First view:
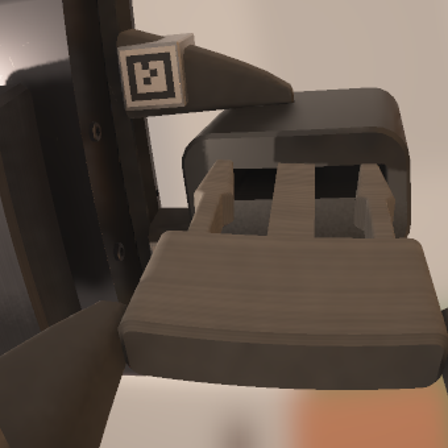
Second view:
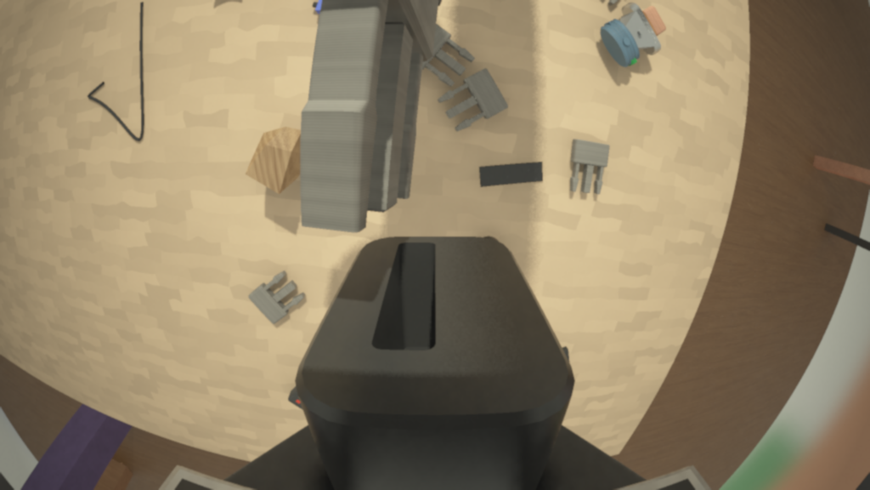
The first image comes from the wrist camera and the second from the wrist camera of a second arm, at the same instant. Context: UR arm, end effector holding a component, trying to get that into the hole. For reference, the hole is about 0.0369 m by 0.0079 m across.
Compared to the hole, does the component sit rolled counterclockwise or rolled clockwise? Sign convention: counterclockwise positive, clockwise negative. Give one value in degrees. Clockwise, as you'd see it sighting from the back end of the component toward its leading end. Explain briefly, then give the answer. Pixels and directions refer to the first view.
Across its leading end, its midline runs from (216, 175) to (377, 179)
Matched to the hole, that would run from (216, 182) to (377, 172)
So it's rolled about 6° clockwise
Answer: -6
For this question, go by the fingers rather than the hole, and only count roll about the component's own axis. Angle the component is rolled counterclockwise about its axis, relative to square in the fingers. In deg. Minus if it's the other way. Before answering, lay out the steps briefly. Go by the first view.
Across its leading end, its midline runs from (216, 175) to (377, 179)
Square in the fingers, that would run from (216, 175) to (377, 180)
So it's rolled about 0°
Answer: 0
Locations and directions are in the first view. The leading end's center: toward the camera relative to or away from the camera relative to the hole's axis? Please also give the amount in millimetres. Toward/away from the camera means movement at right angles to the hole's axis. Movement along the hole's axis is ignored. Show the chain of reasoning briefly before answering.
The first view: leading end at (296, 178), hole at (306, 183)
The second view: leading end at (369, 207), hole at (411, 280)
Let g be the gap along the axis, d the offset away from the first view's camera, and s the offset to the right in the first view
s ≈ -2.4 mm
In the first view it looks -0.4 mm out along the axis: 0.4 g + 0.92 d + 0.02 s = -0.4
In the second view it looks 11.4 mm out along the axis: 0.89 g - 0.19 d + 0.4 s = 11.4
Solving: g = 12.6 mm, d = -5.9 mm
Answer: 5.9 mm toward
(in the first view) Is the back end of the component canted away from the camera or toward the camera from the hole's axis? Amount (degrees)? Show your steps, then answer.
If it were straight, the component would be seen about 23° from end-on
It's seen about 27° from end-on
Its back end leans 27 - 23 = 4° away from the camera, so its leading end points toward the camera
Answer: 4° away
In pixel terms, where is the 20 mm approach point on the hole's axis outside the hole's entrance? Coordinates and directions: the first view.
(294, 222)
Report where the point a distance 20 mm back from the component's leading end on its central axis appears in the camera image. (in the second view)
(380, 77)
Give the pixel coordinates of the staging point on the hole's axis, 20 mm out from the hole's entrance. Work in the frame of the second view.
(409, 158)
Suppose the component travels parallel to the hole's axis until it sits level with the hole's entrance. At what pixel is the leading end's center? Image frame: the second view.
(374, 280)
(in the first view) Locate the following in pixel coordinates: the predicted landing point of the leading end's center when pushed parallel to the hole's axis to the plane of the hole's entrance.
(303, 157)
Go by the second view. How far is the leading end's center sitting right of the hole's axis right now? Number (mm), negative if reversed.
-6.2
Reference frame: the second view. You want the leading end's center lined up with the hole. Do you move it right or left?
right
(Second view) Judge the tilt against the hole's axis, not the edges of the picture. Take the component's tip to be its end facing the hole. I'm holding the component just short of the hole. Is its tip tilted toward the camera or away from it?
Toward the camera.
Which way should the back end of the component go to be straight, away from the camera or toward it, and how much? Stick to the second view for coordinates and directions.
Toward the camera, 4 degrees.
